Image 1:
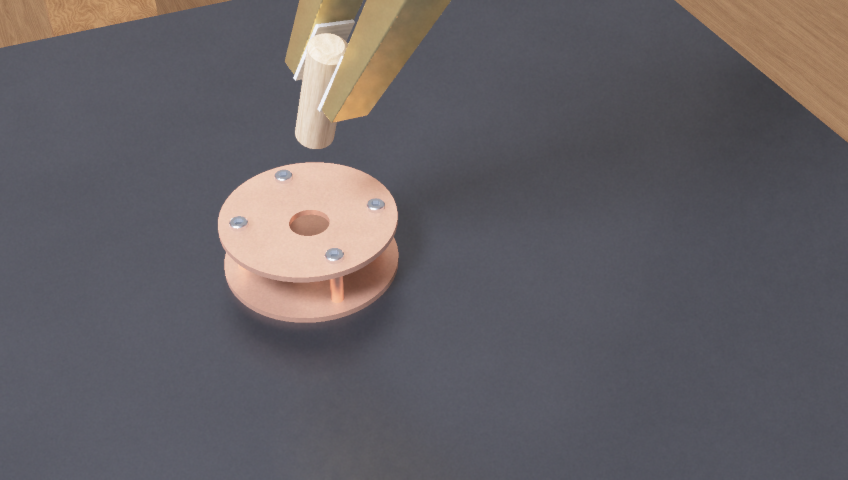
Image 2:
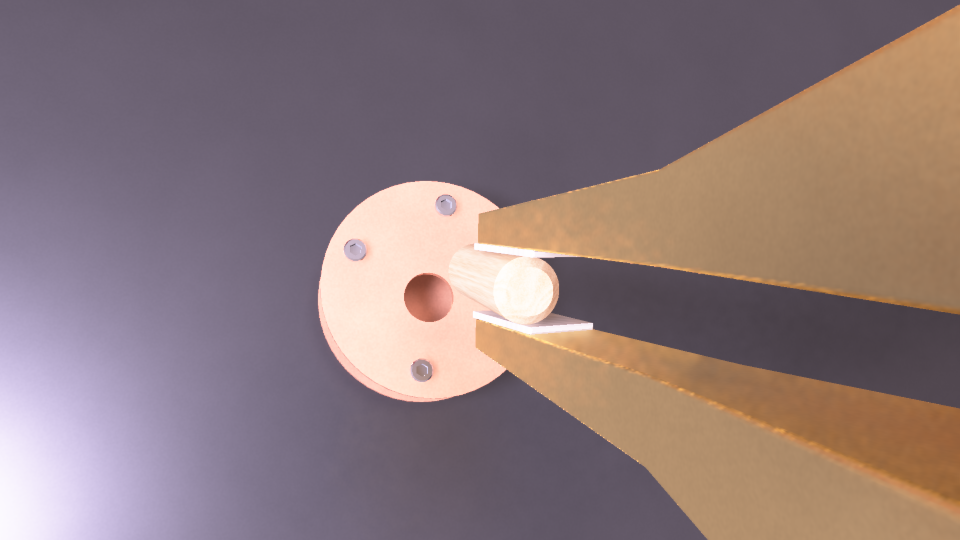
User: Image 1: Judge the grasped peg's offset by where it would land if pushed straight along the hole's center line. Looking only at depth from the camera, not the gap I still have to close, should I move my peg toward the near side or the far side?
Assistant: Toward the near side.
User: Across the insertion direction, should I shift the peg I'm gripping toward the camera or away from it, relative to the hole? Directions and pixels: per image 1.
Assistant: I should shift it toward the camera.
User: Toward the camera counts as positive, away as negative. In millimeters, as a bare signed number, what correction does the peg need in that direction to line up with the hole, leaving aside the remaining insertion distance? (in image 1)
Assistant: 2.8
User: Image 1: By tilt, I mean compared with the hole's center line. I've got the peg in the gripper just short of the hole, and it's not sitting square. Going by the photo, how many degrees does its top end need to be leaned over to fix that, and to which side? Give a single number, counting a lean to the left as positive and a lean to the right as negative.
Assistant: 8.9°
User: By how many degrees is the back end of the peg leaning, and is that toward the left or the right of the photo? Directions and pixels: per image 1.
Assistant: 8.9°, toward the right.
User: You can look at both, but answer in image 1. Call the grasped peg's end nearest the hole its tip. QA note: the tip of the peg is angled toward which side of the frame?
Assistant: Left
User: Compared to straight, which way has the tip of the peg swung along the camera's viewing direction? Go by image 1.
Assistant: Away from the camera
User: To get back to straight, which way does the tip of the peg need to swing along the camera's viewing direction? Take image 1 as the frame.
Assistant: Toward the camera
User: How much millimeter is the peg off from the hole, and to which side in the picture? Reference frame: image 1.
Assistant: 4.3 mm to the right
